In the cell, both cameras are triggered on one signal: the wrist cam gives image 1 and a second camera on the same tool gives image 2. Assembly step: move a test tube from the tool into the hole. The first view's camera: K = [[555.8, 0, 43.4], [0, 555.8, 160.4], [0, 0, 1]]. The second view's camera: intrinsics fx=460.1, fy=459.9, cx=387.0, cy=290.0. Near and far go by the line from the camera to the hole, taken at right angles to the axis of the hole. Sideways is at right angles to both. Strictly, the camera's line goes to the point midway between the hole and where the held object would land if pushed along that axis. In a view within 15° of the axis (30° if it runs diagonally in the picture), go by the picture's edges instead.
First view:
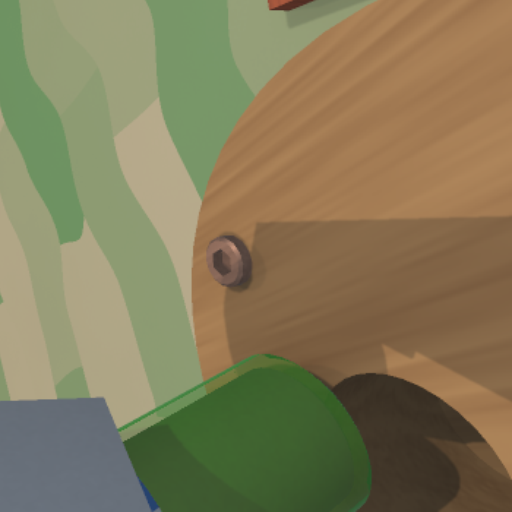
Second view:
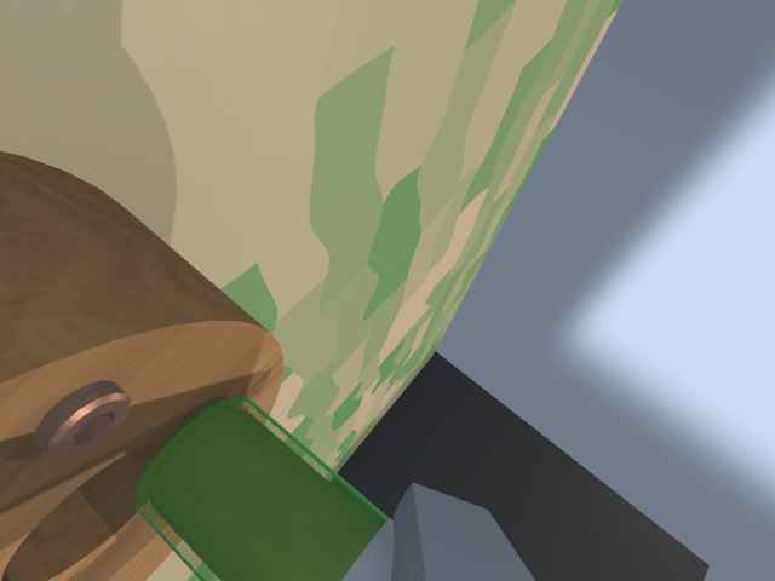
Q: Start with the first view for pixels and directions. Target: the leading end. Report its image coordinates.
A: (299, 427)
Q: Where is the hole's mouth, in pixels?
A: (407, 474)
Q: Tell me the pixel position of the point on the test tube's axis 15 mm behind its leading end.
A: (210, 486)
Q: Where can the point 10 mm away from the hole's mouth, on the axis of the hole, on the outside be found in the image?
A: (344, 510)
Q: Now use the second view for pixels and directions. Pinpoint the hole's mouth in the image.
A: (102, 510)
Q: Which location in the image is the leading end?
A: (196, 449)
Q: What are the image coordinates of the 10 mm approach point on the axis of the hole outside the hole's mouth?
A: (159, 573)
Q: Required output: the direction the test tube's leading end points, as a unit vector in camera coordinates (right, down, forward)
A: [-0.79, -0.52, 0.32]
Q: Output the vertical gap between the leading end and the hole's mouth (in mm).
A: 1.2 mm
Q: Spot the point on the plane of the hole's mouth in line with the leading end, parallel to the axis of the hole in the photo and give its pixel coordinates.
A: (190, 444)
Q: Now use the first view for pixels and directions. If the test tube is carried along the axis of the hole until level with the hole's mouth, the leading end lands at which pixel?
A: (305, 424)
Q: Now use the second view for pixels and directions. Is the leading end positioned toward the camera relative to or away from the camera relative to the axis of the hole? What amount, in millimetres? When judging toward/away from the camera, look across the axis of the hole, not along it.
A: away, 3.7 mm
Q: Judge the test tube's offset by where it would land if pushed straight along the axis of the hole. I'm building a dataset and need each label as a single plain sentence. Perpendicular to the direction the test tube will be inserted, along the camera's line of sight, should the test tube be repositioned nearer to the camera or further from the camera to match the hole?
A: It should be repositioned nearer to the camera.
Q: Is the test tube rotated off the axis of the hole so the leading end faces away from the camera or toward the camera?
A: away
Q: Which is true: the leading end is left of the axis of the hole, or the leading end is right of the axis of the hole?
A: right
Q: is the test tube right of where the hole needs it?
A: yes
